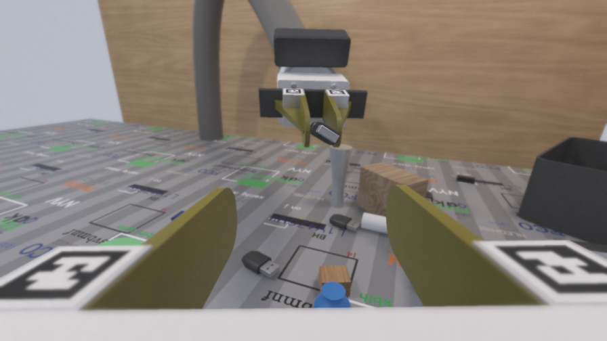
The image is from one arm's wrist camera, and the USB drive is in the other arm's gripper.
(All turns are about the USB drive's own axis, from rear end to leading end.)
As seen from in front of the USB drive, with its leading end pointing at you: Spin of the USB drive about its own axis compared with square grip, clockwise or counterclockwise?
clockwise
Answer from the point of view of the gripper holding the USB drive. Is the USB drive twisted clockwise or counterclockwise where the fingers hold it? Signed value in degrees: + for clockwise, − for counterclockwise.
-31
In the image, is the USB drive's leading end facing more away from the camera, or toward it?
toward
